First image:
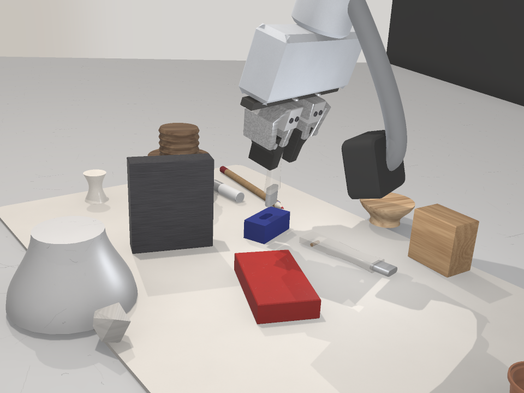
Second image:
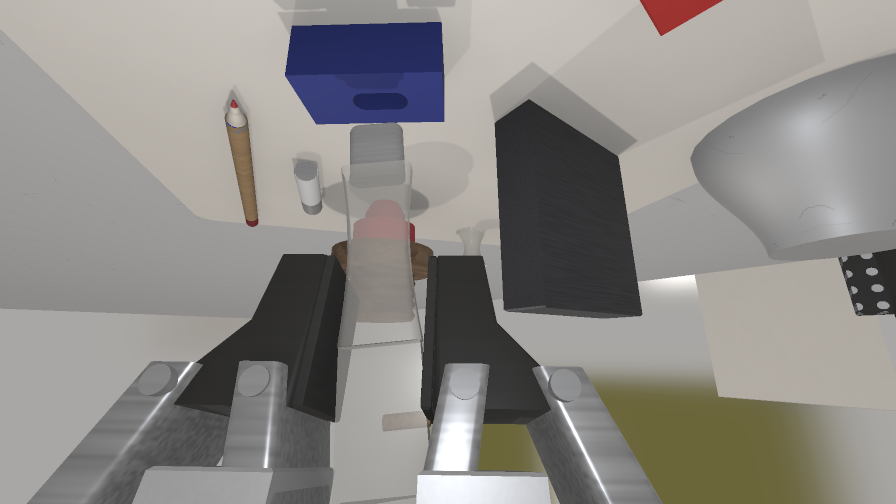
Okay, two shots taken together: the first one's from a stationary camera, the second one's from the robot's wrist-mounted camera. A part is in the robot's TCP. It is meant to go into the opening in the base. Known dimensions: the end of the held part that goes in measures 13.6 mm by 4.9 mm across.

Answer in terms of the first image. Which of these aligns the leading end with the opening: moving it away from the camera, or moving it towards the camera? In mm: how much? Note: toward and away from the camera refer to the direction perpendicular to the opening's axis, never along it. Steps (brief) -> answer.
The first image: leading end at (270, 203), opening at (265, 216)
The second image: leading end at (376, 130), opening at (380, 101)
Let g be the gap along the axis, d the offset away from the first image's camera, and s the offset to the right in the first image
s ≈ 3.5 mm
In the first image it looks 10.3 mm out along the axis: 0.93 g + 0.38 d = 10.3
In the second image it looks -0.6 mm across the axis (right is positive): -0.7 d - 0.71 s = -0.6
Solving: g = 12.2 mm, d = -2.7 mm
Answer: Away, 2.7 mm

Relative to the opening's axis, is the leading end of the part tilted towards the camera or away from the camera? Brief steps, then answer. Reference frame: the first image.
If it were straight, the part would be seen about 69° from end-on
It's seen about 62° from end-on
Its rear end leans 69 - 62 = 7° towards the camera, so its leading end points away from the camera
Answer: Away

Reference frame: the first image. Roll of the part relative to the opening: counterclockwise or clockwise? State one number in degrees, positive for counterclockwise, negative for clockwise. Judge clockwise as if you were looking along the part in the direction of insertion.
-1

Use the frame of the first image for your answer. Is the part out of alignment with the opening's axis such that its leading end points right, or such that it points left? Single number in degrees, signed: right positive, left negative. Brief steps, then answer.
Leading end at (270, 203)
30 mm back along its center line: (273, 170)
If it were straight, that would be at (272, 168)
The difference has a component of 1.3 px right
At about 1.26 px/mm, that's 1.3 / 1.26 = 1.0 mm
Its rear end leans asin(1.0 / 30) = 2° that way, so its leading end points left
Answer: -2
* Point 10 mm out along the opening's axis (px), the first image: (266, 205)
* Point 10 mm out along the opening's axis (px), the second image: (378, 132)
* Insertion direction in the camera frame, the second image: [-0.01, -0.97, 0.26]
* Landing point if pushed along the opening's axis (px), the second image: (378, 90)
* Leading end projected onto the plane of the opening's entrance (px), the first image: (270, 217)
